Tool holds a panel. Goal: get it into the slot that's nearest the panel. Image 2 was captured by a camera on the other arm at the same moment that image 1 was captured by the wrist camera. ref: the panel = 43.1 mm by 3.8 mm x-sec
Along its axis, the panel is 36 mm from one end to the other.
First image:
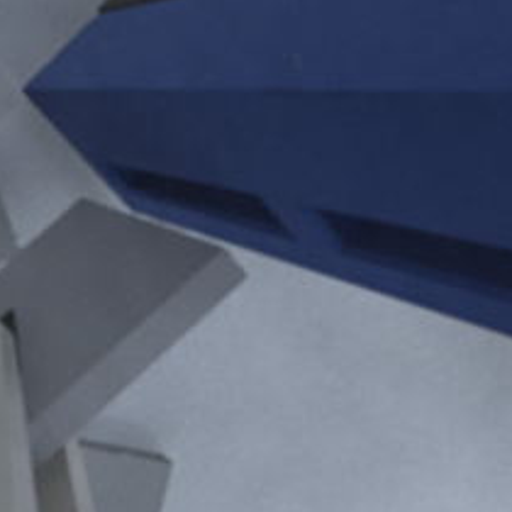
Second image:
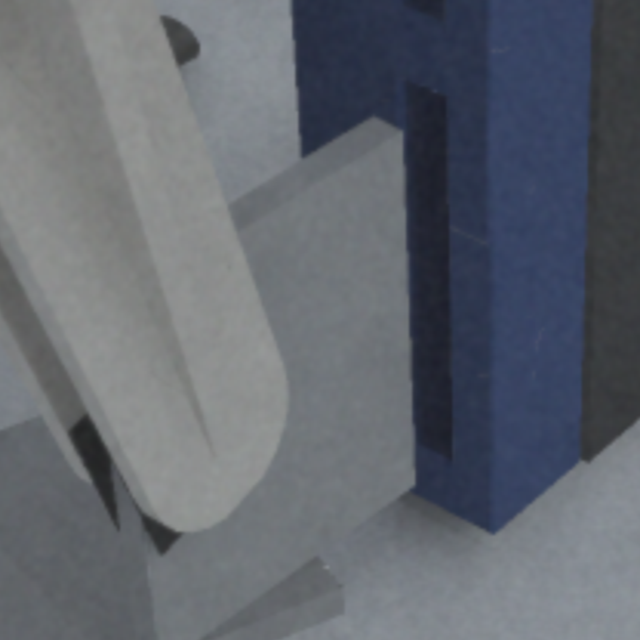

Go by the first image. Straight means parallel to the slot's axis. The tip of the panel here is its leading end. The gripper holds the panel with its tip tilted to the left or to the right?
The tip is tilted to the right.

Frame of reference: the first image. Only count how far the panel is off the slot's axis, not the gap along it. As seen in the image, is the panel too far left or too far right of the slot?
Too far right
